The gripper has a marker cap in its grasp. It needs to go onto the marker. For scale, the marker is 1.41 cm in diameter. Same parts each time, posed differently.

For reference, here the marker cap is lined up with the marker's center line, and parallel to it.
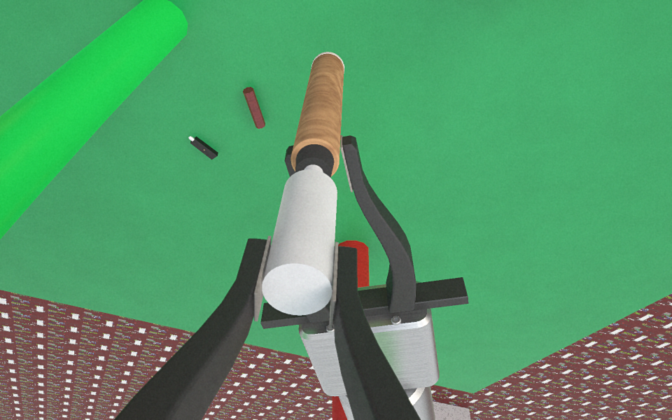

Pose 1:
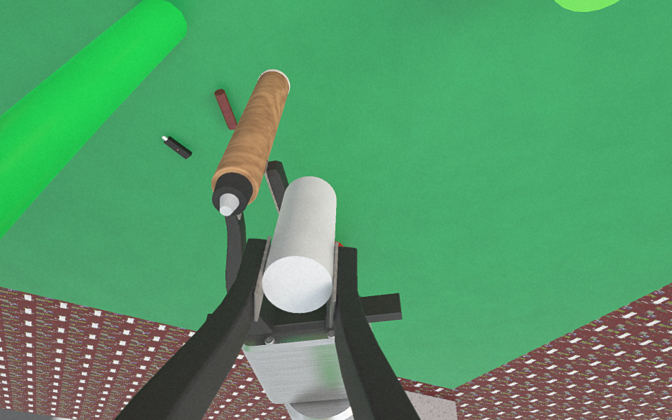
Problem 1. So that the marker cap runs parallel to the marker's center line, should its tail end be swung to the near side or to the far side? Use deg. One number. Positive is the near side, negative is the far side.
-6
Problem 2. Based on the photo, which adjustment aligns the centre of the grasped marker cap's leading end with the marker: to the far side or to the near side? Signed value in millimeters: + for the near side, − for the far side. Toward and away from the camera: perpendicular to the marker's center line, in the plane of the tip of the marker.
-17
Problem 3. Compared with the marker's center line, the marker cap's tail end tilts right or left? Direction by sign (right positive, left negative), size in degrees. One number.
-1
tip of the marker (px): (225, 211)
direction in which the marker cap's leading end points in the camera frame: [0.02, -0.48, 0.88]
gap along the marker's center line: 5 mm

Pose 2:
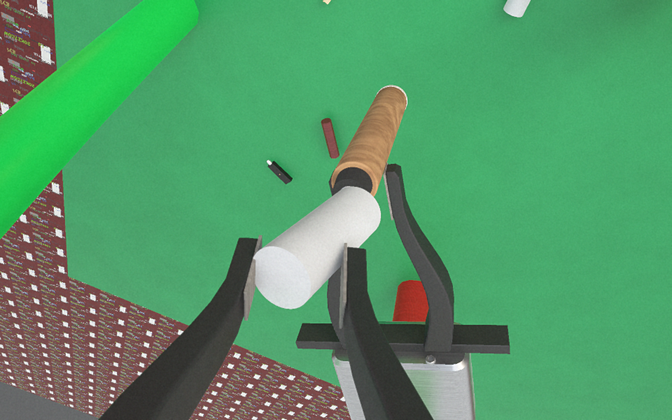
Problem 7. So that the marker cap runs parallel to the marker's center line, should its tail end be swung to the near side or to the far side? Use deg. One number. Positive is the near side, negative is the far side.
-1
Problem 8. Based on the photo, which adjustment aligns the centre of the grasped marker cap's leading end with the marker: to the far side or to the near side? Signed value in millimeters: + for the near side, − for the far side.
-3
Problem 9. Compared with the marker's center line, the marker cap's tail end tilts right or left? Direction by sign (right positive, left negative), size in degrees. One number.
-14
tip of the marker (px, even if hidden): (345, 202)
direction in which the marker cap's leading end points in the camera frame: [0.44, -0.36, 0.82]
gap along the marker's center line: 8 mm

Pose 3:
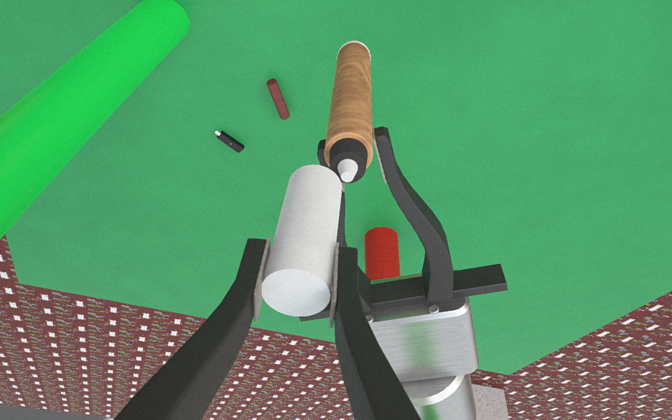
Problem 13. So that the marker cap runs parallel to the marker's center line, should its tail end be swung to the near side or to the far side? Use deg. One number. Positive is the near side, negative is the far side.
+3
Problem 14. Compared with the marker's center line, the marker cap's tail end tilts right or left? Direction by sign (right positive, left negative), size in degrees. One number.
-1
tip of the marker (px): (347, 176)
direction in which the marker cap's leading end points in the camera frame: [0.07, -0.62, 0.78]
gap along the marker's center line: 7 mm

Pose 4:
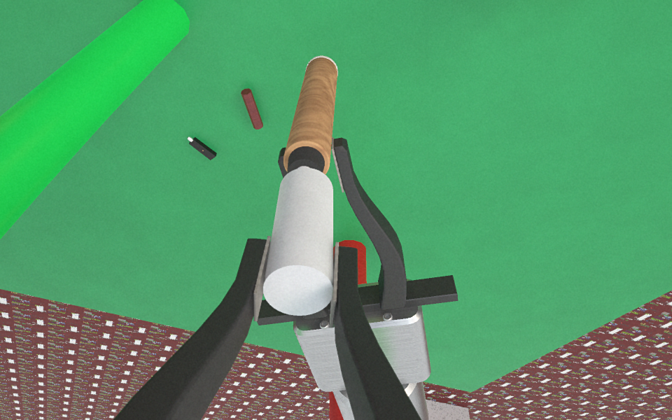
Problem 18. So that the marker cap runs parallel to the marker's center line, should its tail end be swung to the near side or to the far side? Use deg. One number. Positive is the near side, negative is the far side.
+1
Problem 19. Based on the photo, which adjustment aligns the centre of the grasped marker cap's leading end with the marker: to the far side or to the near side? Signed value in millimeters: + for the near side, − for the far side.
-5
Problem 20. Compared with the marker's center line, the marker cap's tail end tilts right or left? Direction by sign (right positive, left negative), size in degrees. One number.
+2
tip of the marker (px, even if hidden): (303, 182)
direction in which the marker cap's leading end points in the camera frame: [-0.01, -0.58, 0.82]
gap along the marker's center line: 12 mm
